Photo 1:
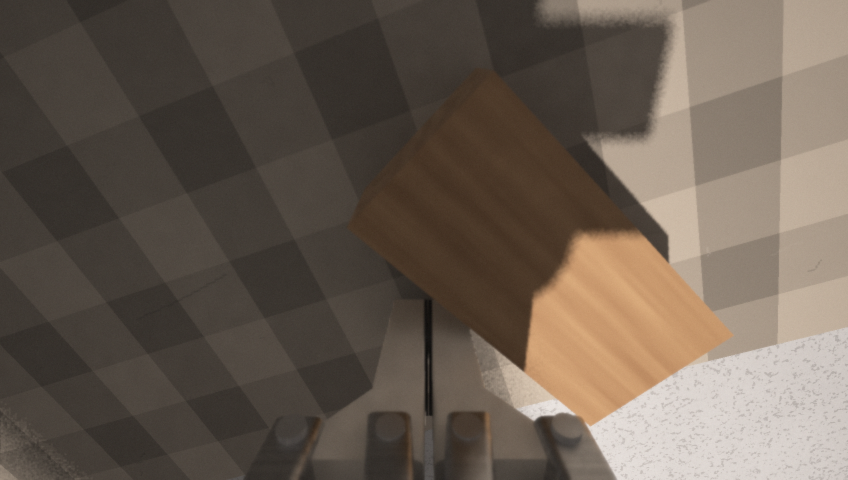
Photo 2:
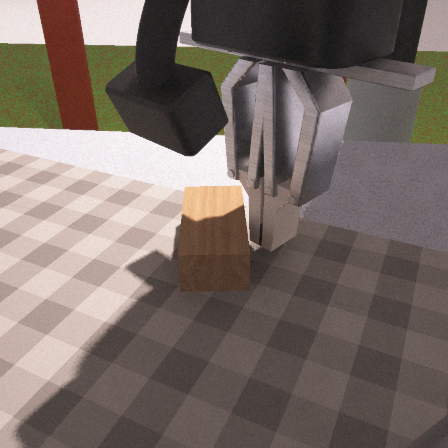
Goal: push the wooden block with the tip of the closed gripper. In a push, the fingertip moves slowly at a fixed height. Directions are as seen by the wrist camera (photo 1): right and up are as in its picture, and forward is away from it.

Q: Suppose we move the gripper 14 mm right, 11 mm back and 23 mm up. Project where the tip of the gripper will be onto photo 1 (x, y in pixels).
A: (489, 249)

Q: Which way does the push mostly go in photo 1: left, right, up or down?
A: up

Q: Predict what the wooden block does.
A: It slides, and turns clockwise by about 30° (seen from above).

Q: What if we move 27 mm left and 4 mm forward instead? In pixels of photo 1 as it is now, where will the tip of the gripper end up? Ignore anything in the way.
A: (327, 335)
